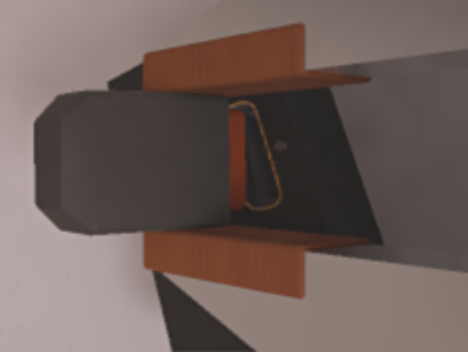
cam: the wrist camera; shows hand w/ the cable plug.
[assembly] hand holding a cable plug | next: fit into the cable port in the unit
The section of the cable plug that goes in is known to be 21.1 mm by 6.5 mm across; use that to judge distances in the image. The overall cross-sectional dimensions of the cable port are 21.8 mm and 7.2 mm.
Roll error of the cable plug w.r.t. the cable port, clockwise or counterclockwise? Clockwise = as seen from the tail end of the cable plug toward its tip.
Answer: Clockwise

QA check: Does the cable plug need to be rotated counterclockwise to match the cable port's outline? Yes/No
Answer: Yes

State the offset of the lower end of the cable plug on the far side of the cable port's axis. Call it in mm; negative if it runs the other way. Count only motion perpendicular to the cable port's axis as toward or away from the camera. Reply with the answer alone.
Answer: 2

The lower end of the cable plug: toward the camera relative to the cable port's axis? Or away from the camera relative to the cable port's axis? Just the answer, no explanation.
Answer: Away

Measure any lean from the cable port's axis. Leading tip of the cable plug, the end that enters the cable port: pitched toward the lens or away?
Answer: Toward the lens

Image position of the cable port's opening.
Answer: (249, 155)

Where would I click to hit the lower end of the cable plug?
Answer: (231, 160)

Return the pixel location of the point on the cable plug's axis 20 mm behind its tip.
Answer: (156, 161)

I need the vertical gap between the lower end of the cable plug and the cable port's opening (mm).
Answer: 3 mm

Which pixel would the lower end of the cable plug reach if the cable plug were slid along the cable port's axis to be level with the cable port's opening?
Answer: (241, 159)
